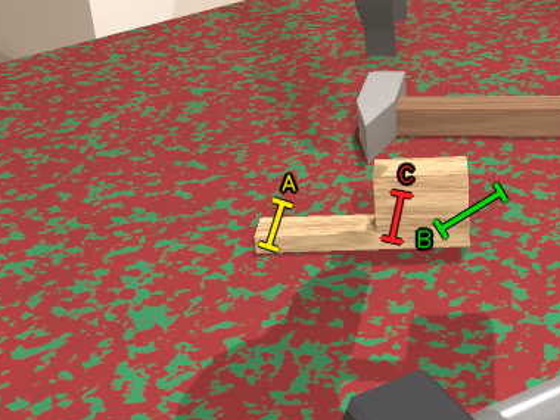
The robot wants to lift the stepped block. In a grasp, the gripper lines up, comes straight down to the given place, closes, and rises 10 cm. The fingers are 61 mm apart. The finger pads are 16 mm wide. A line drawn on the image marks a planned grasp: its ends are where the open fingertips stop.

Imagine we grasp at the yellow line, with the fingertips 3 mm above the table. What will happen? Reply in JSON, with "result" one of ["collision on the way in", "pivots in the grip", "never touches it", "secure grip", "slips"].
{"result": "collision on the way in"}
